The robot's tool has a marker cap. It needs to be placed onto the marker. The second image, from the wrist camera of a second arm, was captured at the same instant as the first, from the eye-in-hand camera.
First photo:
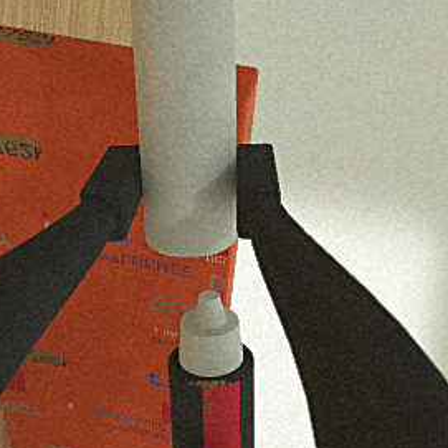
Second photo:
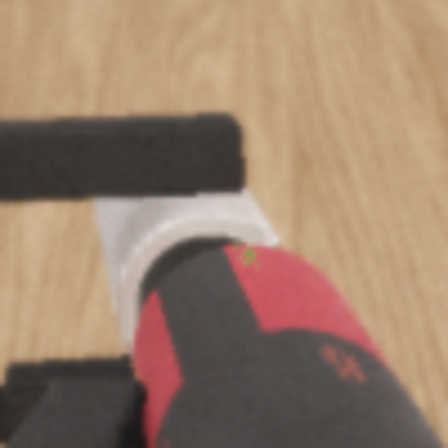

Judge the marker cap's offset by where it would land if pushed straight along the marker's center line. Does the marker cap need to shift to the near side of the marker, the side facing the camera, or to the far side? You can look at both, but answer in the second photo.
near

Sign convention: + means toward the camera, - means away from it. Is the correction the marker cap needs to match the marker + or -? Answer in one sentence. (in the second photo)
The correction is +.

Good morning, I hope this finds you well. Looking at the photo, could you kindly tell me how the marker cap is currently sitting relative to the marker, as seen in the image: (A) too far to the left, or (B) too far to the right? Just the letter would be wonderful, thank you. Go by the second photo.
A

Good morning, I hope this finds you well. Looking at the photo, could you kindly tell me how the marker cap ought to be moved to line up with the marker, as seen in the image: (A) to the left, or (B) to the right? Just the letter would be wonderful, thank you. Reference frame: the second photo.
B
